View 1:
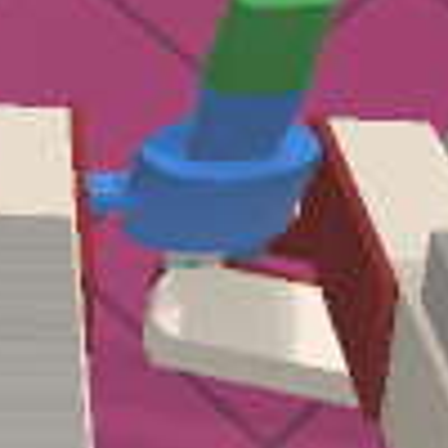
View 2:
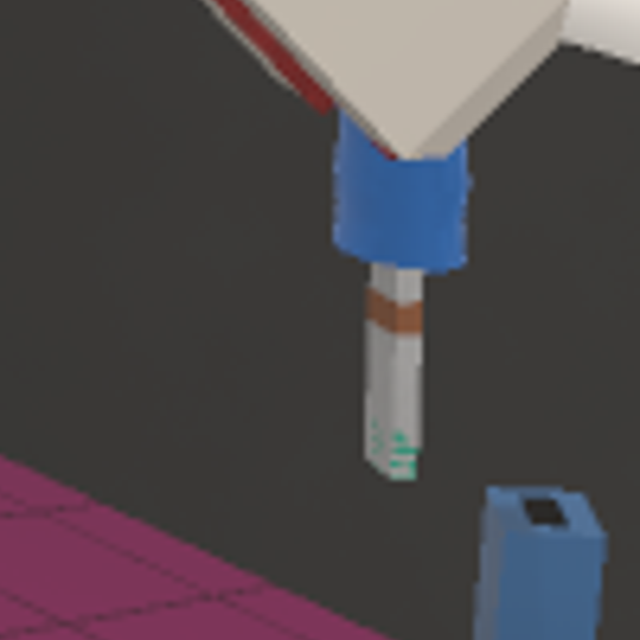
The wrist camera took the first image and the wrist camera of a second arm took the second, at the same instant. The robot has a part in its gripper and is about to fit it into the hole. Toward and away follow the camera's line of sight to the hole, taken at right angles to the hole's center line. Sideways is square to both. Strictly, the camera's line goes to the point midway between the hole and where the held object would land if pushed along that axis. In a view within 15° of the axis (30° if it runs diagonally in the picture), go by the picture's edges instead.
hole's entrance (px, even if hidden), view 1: (232, 191)
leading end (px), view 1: (191, 261)
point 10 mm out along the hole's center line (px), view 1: (246, 154)
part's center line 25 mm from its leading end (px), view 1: (220, 179)
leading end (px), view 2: (390, 468)
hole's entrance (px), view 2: (544, 511)
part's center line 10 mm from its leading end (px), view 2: (395, 305)
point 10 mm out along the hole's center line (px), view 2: (559, 347)
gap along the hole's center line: 1.3 mm
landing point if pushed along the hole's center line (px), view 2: (388, 489)
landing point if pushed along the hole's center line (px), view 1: (189, 265)
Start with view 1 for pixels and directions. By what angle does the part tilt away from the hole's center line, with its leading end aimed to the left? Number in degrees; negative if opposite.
0
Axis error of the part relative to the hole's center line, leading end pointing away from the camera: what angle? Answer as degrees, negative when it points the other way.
2
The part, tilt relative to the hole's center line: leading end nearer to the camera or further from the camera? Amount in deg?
2° further
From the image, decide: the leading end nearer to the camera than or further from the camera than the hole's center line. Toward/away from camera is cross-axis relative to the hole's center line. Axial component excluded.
nearer
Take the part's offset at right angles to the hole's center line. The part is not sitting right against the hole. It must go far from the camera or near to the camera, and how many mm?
Far from the camera, by 9.7 mm.
